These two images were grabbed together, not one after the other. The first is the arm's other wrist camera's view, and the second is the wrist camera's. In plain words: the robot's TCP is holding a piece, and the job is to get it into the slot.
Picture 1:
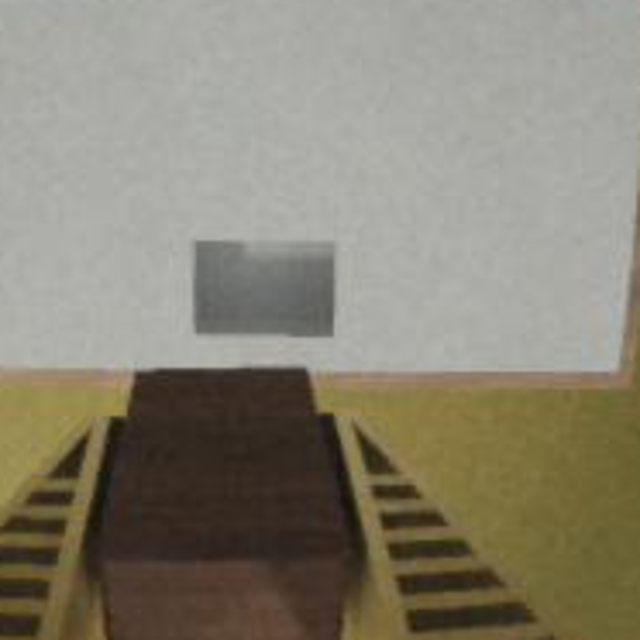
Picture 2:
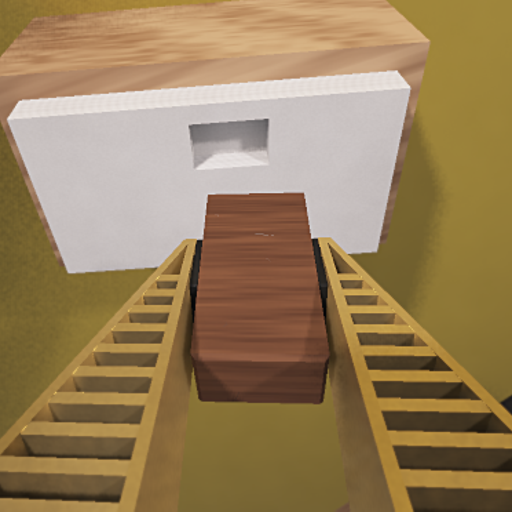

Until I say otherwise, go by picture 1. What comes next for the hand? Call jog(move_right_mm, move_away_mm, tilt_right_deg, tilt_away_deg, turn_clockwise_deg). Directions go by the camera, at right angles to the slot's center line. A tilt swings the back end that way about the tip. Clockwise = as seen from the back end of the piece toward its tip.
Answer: jog(3.5, -6.3, -5, 0, 0)
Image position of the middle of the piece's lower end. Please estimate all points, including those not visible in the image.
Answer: [222, 415]
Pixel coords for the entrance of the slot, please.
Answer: [263, 289]
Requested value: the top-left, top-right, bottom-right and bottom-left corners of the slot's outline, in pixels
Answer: [190, 240], [335, 240], [334, 336], [193, 335]
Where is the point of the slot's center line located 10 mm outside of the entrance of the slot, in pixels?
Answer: [261, 306]
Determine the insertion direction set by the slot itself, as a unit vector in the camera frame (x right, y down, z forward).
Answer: [0.16, -0.31, 0.94]
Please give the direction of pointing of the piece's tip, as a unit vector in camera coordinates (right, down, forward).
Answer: [0.08, -0.32, 0.94]
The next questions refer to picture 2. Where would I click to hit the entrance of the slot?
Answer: [230, 145]
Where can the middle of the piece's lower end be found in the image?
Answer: [256, 215]
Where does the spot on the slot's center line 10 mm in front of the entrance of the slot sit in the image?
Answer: [232, 163]
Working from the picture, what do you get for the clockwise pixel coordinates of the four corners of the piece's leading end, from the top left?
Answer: [211, 194], [300, 193], [298, 234], [215, 235]
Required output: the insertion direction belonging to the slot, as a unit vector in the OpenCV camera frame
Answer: [-0.03, -0.61, 0.79]
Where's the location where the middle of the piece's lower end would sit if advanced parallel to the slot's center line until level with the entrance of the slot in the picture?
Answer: [243, 129]
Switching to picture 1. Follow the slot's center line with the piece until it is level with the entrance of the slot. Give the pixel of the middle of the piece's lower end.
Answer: [239, 320]
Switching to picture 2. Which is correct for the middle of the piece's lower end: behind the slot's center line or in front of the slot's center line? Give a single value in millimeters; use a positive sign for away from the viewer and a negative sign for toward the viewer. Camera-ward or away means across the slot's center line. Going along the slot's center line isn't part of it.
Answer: -5.4
